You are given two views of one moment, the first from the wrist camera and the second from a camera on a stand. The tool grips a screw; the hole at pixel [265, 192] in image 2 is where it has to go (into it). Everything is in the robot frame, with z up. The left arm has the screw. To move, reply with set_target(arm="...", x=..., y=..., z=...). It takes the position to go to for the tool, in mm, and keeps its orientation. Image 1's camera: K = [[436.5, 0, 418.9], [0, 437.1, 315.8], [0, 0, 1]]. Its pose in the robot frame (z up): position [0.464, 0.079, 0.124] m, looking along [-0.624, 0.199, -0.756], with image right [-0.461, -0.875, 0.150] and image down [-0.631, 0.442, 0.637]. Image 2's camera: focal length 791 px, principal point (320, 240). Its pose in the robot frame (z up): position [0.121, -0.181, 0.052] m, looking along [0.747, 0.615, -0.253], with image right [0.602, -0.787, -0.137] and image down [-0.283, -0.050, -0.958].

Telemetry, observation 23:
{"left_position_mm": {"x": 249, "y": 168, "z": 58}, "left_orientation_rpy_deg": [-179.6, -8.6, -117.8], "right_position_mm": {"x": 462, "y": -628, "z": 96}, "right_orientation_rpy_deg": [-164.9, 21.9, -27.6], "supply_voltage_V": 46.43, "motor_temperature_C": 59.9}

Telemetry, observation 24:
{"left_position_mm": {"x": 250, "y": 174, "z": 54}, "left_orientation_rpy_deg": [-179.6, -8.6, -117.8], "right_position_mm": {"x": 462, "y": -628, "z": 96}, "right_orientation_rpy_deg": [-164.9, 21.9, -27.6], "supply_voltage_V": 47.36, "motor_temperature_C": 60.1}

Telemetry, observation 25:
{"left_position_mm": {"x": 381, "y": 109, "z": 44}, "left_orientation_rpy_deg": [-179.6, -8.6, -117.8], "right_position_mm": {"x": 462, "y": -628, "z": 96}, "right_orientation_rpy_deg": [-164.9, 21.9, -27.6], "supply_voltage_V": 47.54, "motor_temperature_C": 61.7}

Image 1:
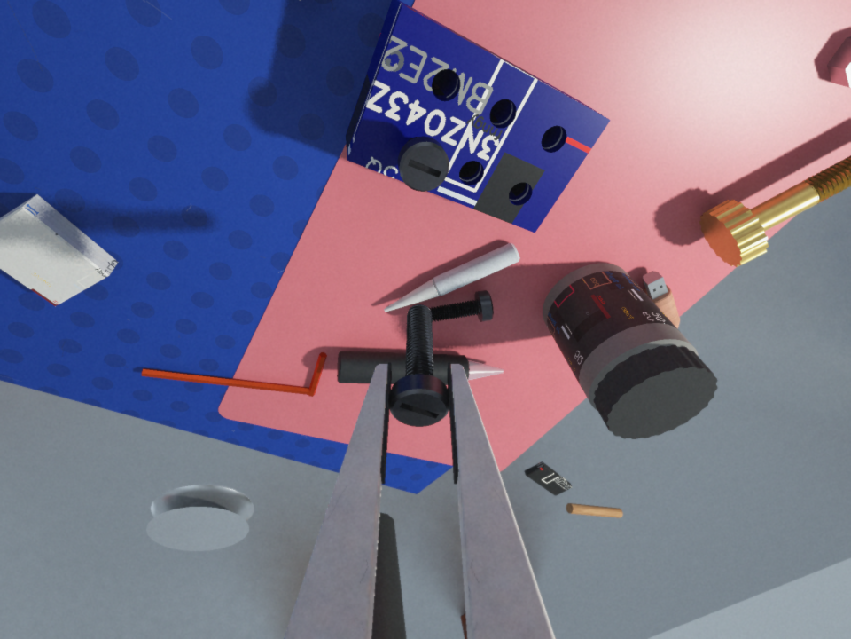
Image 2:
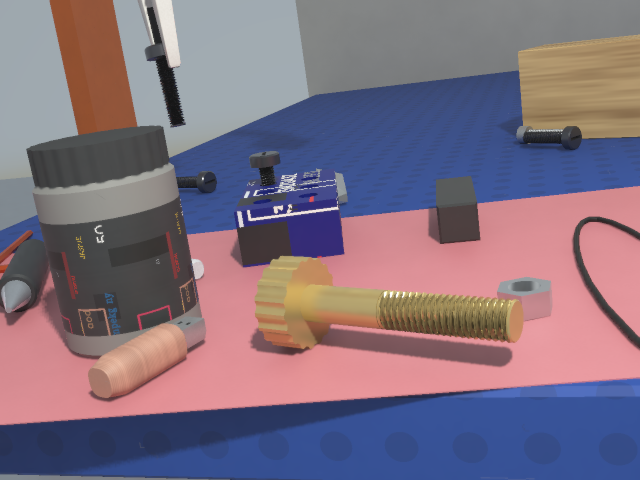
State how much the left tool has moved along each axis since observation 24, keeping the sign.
{"x": 131, "y": -65, "z": -10}
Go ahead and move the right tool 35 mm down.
set_target(arm="right", x=462, y=-628, z=61)
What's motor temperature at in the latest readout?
61.7 C
